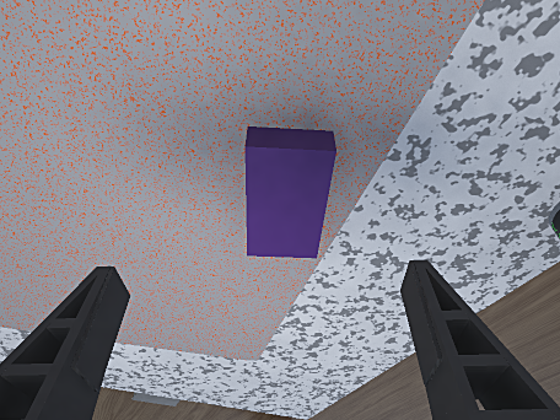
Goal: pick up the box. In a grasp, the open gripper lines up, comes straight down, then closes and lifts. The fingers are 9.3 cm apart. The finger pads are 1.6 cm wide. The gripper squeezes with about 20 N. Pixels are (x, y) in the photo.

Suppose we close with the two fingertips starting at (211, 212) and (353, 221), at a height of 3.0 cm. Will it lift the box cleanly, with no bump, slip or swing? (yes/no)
no
